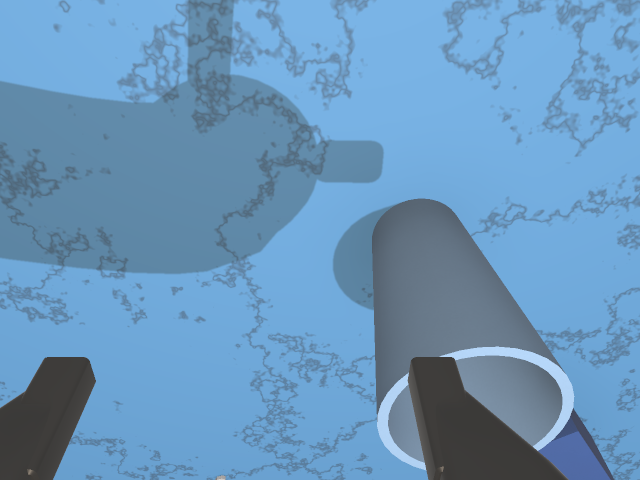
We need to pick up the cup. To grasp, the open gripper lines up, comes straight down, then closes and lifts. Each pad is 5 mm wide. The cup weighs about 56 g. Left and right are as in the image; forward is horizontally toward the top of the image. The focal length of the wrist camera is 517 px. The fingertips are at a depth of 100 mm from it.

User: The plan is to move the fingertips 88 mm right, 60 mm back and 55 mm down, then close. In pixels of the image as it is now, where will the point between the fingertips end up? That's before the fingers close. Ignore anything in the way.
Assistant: [529, 365]

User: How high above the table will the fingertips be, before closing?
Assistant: 85 mm

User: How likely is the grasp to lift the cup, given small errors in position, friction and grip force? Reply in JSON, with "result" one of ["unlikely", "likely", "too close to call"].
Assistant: {"result": "likely"}

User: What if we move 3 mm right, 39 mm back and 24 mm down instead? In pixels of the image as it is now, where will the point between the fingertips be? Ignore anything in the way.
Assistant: [281, 402]

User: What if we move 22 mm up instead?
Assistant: [240, 474]
